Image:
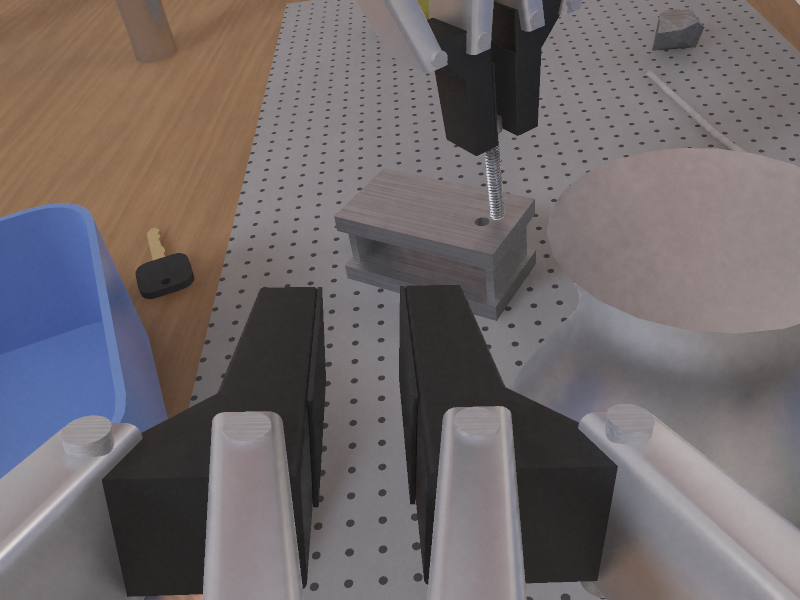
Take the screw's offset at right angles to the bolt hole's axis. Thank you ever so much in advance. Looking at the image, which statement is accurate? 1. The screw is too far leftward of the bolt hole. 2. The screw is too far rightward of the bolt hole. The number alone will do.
2

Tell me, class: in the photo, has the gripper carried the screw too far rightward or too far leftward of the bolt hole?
It has carried it too far rightward.
